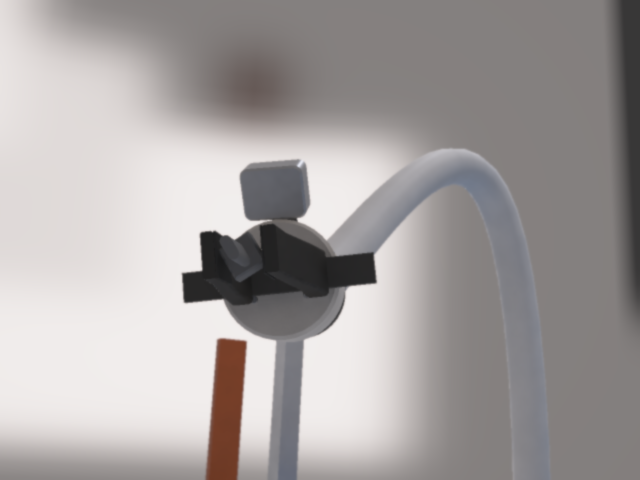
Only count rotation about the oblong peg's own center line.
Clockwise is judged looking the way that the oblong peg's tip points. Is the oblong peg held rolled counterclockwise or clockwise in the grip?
clockwise

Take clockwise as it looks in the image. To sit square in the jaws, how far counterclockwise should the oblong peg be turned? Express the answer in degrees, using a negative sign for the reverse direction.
-26.3
